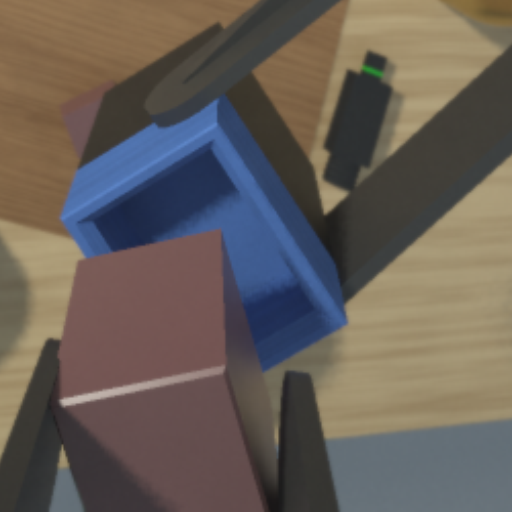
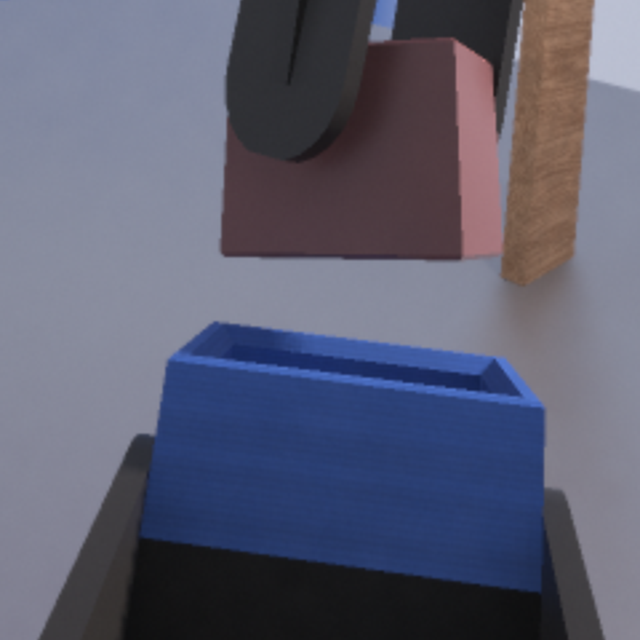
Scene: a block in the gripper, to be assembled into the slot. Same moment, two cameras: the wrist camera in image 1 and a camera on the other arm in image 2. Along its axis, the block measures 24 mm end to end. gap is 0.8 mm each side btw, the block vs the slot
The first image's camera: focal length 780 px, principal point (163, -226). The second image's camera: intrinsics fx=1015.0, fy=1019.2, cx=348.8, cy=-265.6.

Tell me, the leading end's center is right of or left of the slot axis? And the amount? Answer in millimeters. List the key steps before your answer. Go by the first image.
Leading end at (175, 329), slot at (202, 271)
Gap along the axis ≈ 10.0 mm
Pushed straight in, it lands at (179, 284)
Its miss has a component of 22.5 px left
Scale that way ≈ 6.17 px/mm
Offset = 22.5 / 6.17 = 3.6 mm
Answer: left, 3.6 mm
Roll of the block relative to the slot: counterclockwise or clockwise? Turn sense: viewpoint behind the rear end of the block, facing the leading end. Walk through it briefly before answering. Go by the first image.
Across its leading end, its midline runs from (108, 343) to (243, 315)
Matched to the slot, that would run from (117, 361) to (234, 296)
So it's rolled about 18° clockwise
Answer: clockwise
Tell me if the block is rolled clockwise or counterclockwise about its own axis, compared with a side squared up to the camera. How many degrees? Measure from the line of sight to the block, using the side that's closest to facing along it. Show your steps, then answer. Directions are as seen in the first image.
Across its leading end, its midline runs from (108, 343) to (243, 315)
Square to the camera, that would run from (105, 324) to (245, 334)
So it's rolled about 17° counterclockwise
Answer: counterclockwise, 17°
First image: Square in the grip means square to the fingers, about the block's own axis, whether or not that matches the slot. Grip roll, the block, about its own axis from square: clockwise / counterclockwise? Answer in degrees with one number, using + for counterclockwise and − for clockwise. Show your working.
Across its leading end, its midline runs from (108, 343) to (243, 315)
Square in the fingers, that would run from (105, 322) to (245, 336)
So it's rolled about 19° counterclockwise
Answer: +19
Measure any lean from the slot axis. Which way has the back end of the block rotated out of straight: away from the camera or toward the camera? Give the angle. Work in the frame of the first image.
Away from the camera, 6°
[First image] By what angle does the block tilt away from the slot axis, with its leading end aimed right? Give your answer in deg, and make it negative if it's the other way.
-2
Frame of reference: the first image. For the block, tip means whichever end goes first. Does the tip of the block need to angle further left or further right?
Further right
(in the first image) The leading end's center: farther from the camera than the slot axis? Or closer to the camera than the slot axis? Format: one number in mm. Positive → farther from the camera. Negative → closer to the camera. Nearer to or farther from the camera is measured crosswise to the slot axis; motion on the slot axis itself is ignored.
+2.5
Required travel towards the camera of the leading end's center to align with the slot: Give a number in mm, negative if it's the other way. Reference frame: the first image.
+2.5
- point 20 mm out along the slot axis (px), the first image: (198, 368)
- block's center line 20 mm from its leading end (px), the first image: (170, 462)
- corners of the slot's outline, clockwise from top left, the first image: (90, 227), (210, 154), (316, 317), (194, 388)
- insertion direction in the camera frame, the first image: [0.08, -0.03, 1.00]
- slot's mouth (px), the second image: (356, 356)
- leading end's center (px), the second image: (367, 257)
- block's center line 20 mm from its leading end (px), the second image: (366, 85)
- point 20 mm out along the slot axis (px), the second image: (373, 168)
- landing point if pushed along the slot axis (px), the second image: (358, 351)
